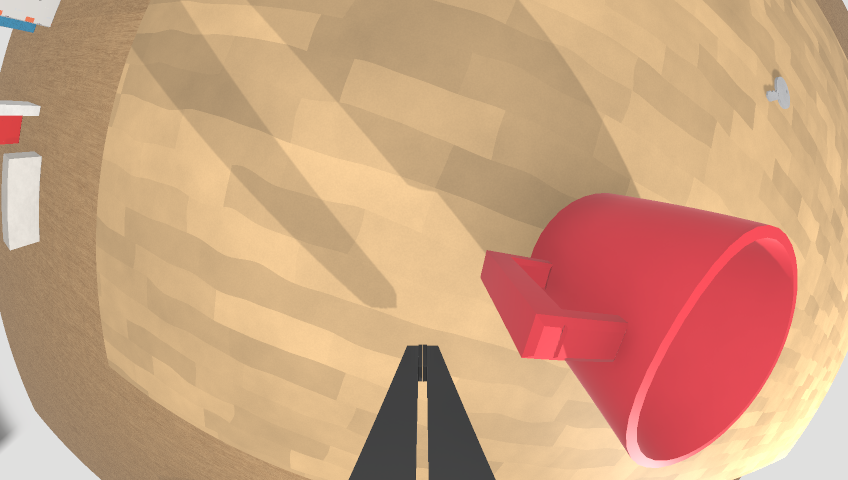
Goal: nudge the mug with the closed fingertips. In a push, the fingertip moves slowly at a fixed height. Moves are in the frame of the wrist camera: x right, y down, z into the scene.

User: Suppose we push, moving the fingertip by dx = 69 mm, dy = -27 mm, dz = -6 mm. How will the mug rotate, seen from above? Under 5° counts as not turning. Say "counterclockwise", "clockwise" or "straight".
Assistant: straight

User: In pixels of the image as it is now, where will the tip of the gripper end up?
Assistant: [567, 294]

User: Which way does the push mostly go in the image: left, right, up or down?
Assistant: right

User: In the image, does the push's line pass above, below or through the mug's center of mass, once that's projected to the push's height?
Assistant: Through it

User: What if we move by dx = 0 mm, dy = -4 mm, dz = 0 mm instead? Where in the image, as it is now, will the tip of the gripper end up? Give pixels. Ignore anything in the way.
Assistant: [422, 342]

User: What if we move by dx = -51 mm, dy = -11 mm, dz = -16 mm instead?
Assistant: [308, 335]

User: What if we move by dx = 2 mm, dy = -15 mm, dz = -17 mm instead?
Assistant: [427, 332]

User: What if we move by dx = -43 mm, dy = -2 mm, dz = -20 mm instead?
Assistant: [323, 358]
